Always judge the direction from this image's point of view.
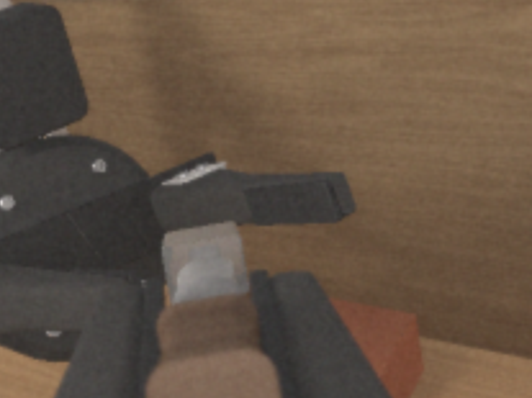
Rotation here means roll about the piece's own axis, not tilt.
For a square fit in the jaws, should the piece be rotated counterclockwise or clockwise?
Clockwise
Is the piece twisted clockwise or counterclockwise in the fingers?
Counterclockwise
